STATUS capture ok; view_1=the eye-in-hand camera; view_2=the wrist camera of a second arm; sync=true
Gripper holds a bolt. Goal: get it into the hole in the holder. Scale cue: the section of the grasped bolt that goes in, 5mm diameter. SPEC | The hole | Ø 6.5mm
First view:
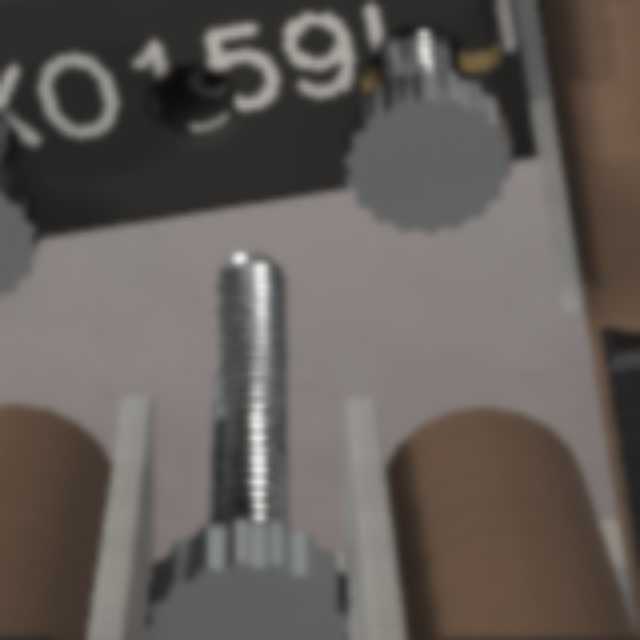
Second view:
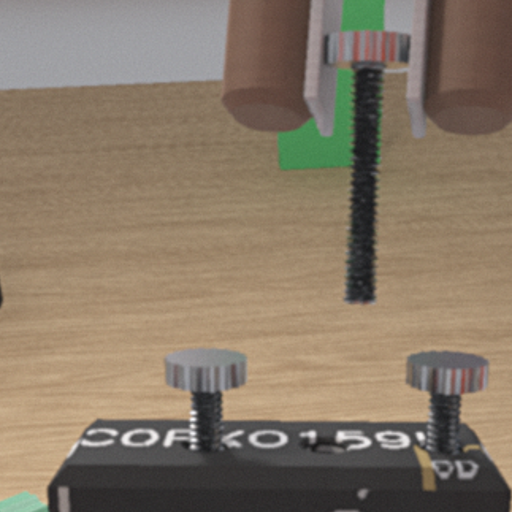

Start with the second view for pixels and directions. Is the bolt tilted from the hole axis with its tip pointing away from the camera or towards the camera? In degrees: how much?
2.3° towards

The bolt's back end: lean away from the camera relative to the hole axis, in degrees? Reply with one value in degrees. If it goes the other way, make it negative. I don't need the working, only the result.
2.3

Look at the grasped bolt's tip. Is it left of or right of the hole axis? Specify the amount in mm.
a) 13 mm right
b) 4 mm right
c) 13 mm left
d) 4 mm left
b

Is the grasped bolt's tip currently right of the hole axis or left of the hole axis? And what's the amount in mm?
4 mm right

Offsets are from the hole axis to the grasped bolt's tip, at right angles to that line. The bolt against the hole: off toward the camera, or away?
toward the camera

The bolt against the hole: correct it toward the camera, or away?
away
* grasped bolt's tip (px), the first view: (251, 280)
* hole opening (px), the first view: (194, 105)
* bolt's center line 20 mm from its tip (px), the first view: (249, 466)
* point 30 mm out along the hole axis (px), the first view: (182, 354)
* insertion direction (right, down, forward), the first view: [0.00, -0.56, 0.83]
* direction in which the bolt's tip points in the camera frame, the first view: [0.00, -0.52, 0.85]
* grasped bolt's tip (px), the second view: (359, 302)
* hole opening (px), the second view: (325, 444)
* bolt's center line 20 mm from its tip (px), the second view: (365, 156)
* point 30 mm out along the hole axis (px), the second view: (329, 241)
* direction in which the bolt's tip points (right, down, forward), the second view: [-0.02, 0.97, 0.24]
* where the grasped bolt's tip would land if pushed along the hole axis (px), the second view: (355, 447)
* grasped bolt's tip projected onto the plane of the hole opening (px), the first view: (252, 108)
